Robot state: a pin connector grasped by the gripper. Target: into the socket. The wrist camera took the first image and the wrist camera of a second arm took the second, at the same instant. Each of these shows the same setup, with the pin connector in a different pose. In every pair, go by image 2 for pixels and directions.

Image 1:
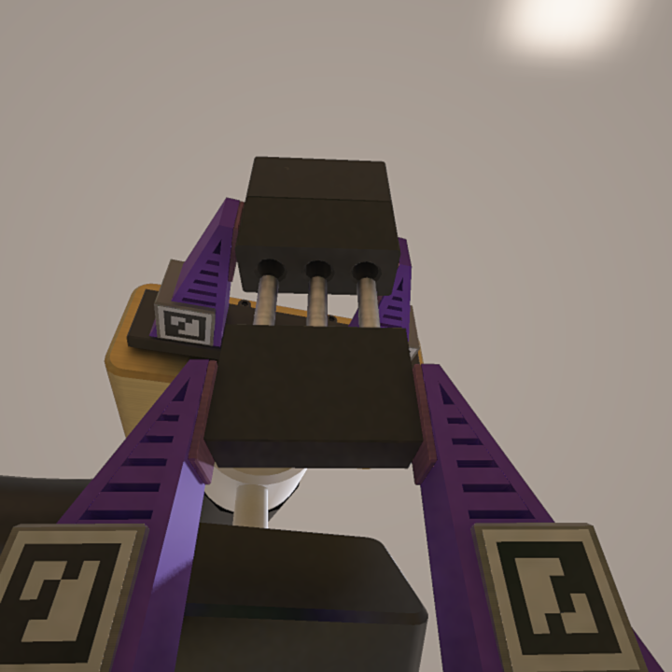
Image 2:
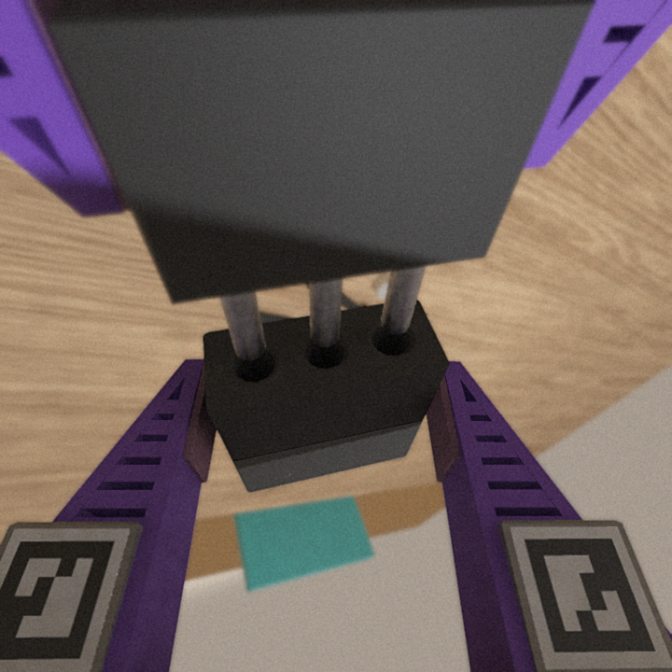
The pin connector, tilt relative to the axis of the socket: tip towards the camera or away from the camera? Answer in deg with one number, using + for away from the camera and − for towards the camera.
0

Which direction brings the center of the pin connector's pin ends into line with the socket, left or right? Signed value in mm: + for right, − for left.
0
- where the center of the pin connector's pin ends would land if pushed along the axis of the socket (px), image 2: [324, 349]
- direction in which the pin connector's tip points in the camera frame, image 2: [-0.03, 0.60, 0.80]
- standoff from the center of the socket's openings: 4 mm

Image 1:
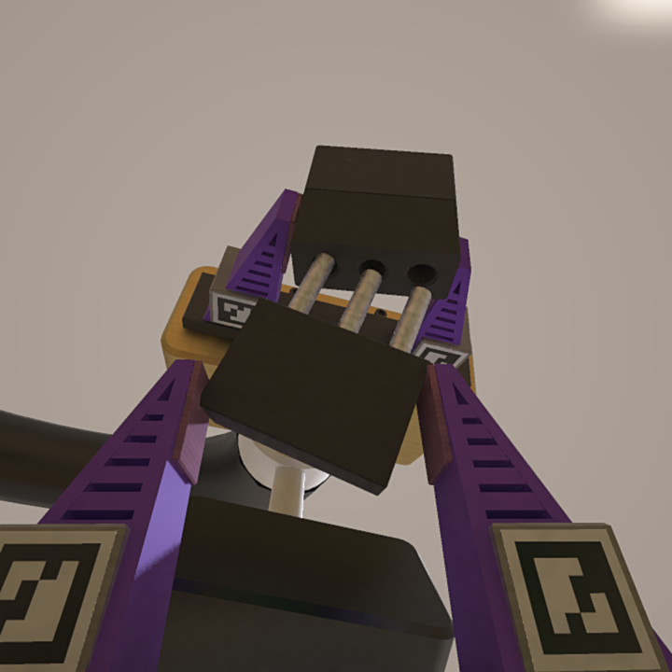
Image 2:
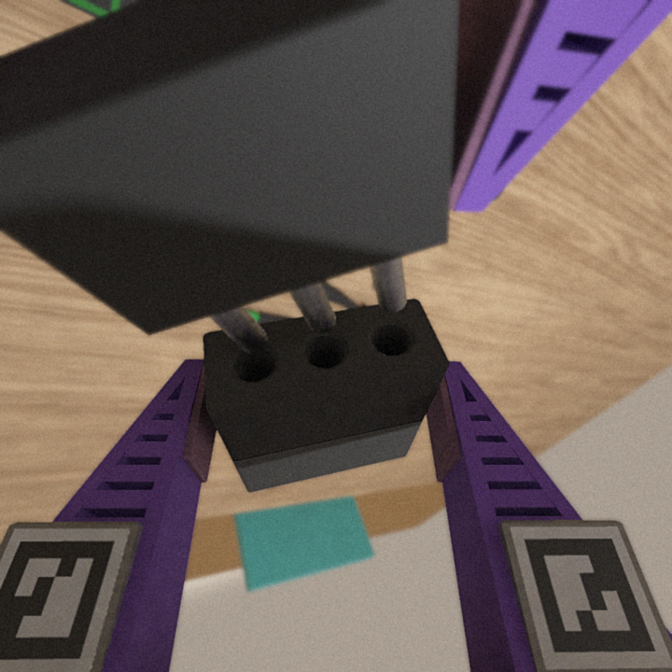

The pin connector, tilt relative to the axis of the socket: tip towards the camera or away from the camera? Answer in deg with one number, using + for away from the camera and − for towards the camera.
10

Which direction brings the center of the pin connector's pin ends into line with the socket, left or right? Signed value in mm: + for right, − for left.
0
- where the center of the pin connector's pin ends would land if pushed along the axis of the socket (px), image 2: [322, 336]
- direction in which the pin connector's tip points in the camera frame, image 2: [0.22, 0.44, 0.87]
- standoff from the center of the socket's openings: 4 mm

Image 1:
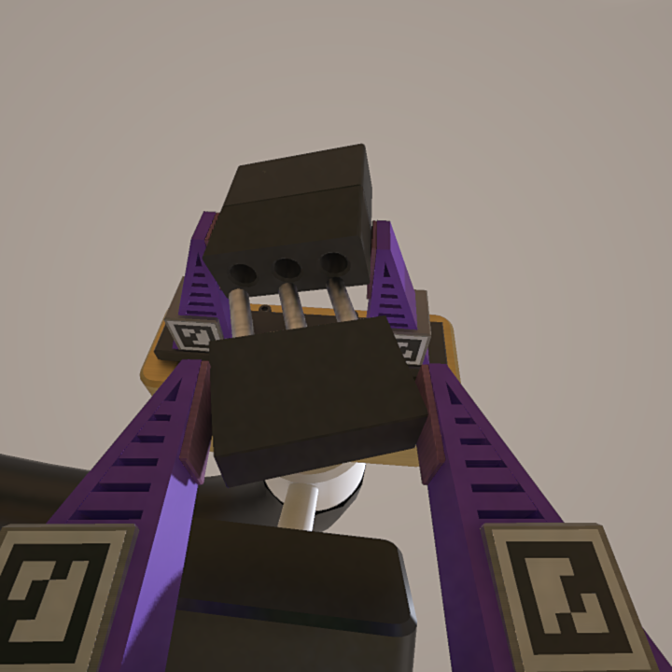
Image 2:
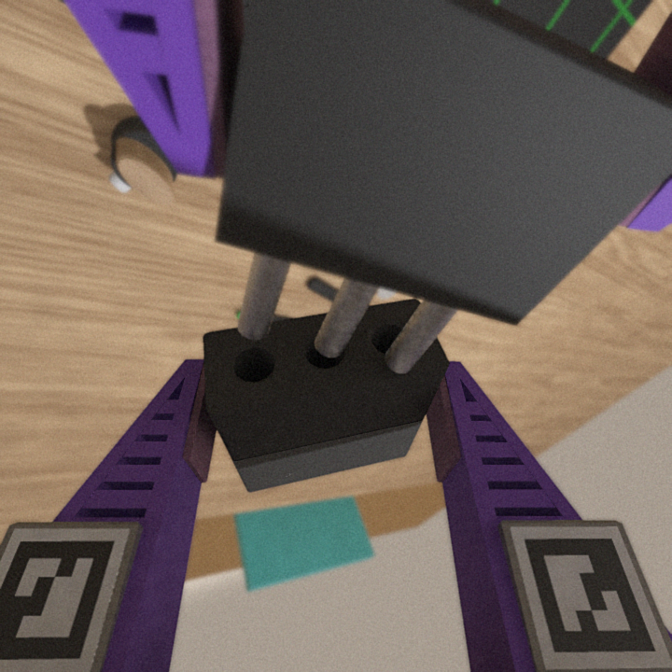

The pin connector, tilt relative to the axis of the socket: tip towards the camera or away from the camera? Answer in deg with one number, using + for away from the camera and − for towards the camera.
-4

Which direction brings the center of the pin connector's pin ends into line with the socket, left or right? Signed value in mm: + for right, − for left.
-1
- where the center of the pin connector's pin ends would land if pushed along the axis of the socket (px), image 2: [328, 360]
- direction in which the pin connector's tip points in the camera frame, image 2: [-0.33, 0.62, 0.71]
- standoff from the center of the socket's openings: 4 mm

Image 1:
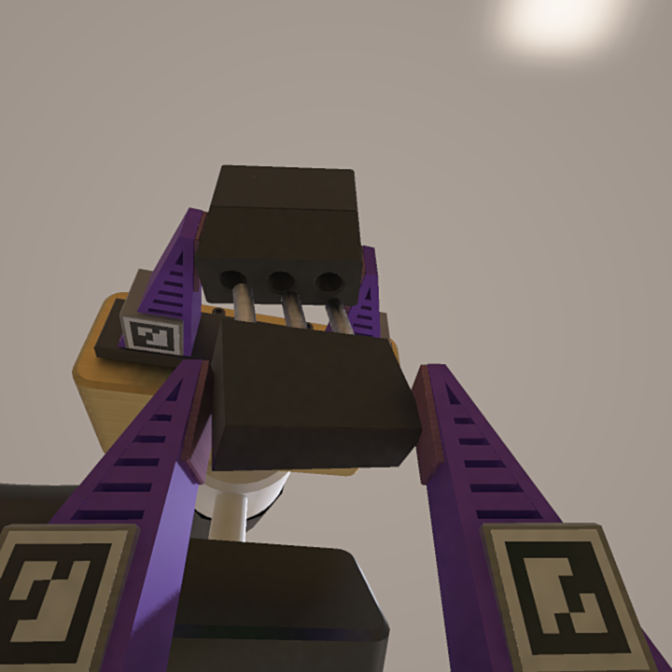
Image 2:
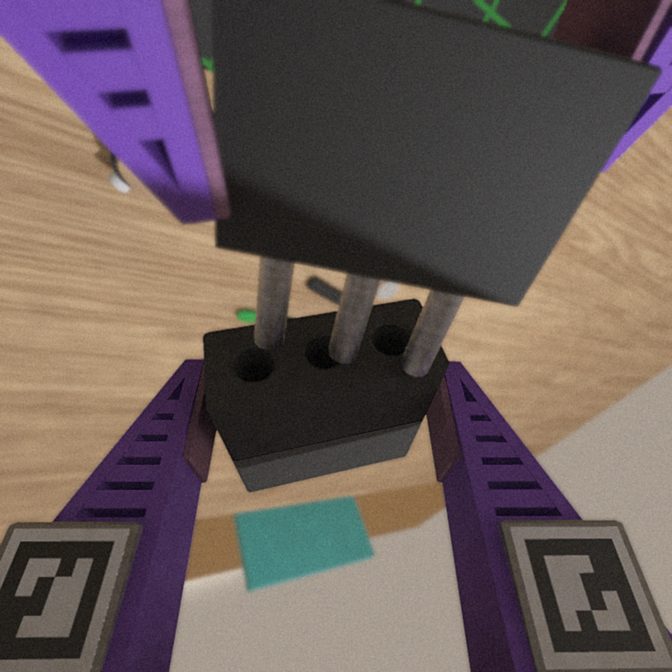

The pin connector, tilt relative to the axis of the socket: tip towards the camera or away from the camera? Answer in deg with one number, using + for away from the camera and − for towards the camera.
-11

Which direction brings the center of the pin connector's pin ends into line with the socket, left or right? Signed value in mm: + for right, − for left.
-3
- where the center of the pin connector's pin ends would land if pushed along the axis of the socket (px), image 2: [341, 361]
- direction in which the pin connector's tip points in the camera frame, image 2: [-0.18, 0.73, 0.65]
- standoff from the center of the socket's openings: 2 mm
